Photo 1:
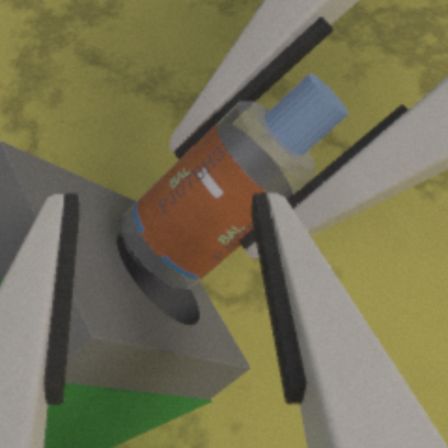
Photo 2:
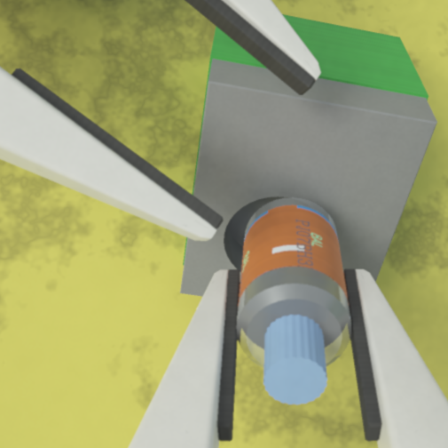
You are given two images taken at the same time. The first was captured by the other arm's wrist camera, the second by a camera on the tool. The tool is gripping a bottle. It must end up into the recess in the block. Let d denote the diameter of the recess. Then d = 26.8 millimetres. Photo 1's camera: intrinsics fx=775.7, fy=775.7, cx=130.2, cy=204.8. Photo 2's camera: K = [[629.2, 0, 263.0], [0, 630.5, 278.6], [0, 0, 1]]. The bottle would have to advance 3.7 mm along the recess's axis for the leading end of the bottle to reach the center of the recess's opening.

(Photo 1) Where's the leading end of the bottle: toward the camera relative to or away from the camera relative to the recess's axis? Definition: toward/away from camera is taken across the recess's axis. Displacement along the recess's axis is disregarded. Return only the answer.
Toward
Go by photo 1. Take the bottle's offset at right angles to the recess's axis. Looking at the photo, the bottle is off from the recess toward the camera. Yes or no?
Yes
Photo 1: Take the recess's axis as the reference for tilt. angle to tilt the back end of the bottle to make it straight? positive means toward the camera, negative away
-5.9°
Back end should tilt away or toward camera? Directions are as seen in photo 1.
away
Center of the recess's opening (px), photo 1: [159, 277]
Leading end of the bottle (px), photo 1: [153, 254]
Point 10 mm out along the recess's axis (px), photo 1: [190, 249]
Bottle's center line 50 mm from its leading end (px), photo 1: [323, 99]
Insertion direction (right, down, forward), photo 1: [-0.70, 0.64, 0.32]
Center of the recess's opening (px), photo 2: [276, 242]
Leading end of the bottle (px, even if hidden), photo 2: [290, 235]
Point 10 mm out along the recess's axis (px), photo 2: [277, 266]
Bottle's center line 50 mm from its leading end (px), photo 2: [295, 375]
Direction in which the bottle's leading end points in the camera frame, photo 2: [0.02, -0.55, 0.84]
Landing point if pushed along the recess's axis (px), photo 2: [290, 226]
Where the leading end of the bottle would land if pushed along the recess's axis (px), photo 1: [141, 264]
